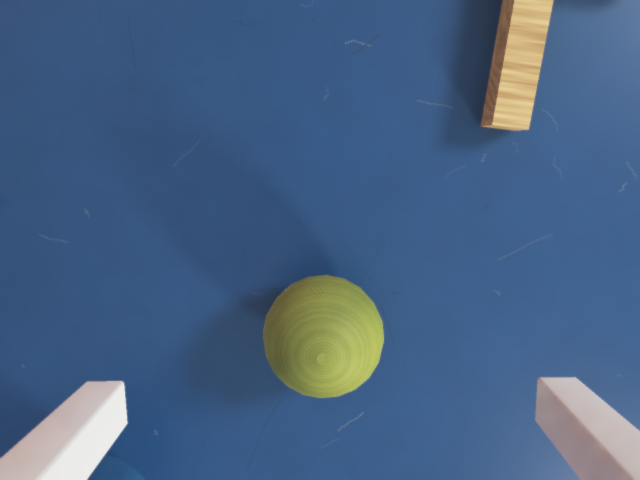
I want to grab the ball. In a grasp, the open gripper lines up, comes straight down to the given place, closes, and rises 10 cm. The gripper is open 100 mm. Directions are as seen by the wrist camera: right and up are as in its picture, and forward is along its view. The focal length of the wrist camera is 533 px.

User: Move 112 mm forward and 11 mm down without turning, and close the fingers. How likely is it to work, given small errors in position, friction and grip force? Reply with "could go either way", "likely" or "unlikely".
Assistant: unlikely
